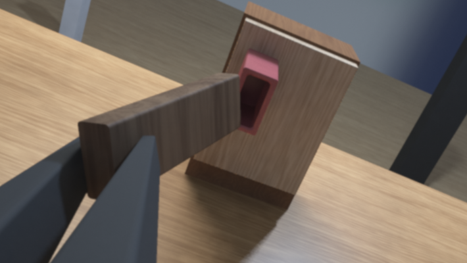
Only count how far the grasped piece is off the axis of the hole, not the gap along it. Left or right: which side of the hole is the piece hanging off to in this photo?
left
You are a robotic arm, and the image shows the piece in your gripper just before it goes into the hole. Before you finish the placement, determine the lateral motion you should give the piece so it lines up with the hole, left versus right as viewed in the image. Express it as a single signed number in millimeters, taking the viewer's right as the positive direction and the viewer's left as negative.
+10.5 mm
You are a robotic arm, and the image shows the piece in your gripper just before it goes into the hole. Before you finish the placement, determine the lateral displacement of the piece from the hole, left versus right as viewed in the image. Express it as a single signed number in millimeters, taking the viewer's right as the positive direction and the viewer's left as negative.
-10.5 mm
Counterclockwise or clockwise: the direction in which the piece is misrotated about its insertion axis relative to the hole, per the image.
counterclockwise
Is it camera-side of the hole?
Yes.
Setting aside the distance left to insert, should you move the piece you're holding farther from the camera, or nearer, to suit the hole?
Farther
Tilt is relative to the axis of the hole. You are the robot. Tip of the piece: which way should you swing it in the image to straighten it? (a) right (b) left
b
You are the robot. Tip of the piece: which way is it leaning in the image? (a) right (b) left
a
